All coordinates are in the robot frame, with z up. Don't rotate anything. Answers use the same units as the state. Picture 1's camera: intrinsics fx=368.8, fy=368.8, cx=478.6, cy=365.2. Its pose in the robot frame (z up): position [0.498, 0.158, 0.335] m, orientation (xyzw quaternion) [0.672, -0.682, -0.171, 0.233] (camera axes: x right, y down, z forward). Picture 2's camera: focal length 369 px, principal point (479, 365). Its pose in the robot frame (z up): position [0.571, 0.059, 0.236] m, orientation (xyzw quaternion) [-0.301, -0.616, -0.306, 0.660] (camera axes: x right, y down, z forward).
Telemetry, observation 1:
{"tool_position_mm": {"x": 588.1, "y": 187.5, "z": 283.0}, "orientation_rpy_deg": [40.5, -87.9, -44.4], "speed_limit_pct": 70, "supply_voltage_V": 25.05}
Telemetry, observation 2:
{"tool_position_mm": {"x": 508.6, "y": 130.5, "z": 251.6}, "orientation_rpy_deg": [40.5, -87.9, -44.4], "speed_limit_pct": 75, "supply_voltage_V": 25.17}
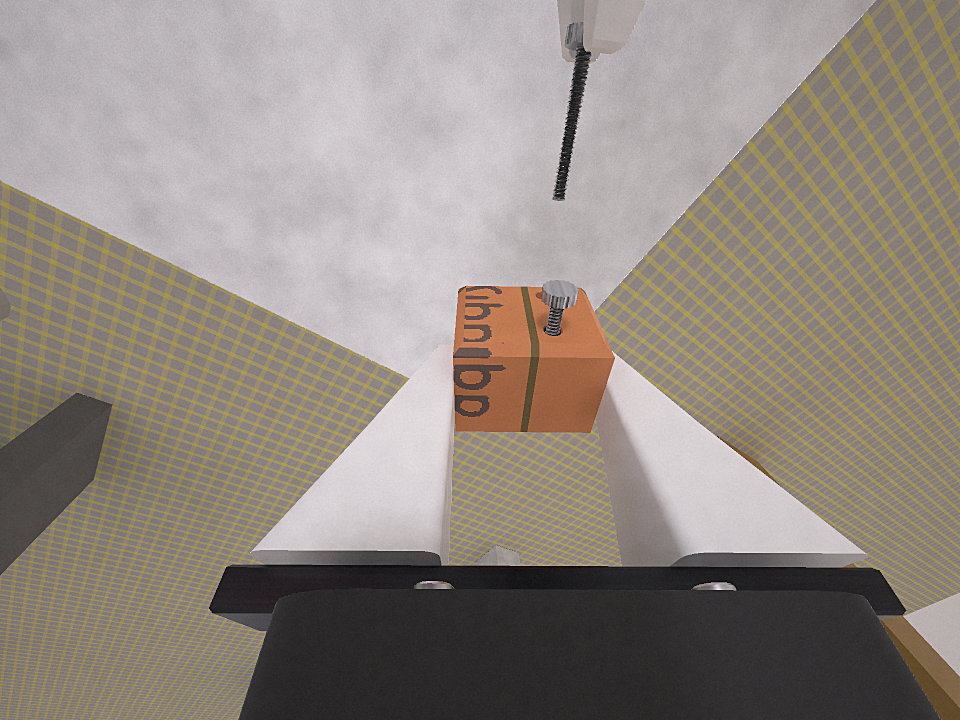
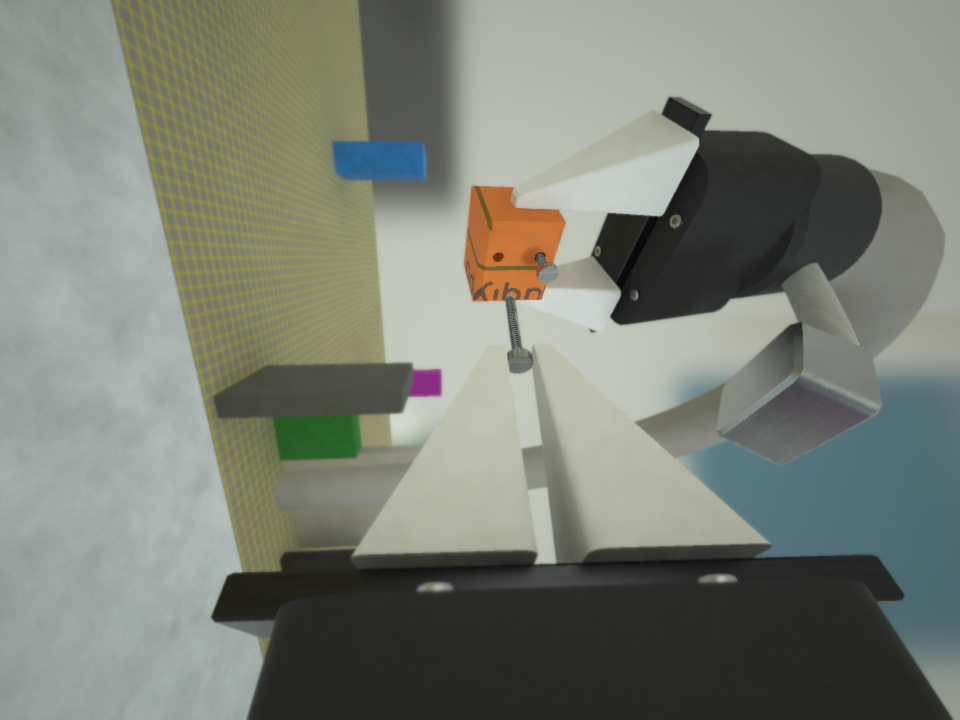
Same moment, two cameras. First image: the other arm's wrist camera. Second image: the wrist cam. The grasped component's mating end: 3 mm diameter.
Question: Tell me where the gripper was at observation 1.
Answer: {"x": 588.1, "y": 187.5, "z": 283.0}

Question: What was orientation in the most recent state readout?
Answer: [40.5, -87.9, -44.4]

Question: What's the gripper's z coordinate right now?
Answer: 251.6 mm

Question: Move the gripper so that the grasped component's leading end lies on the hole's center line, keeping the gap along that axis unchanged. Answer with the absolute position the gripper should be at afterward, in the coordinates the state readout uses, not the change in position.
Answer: {"x": 508.5, "y": 131.0, "z": 252.6}
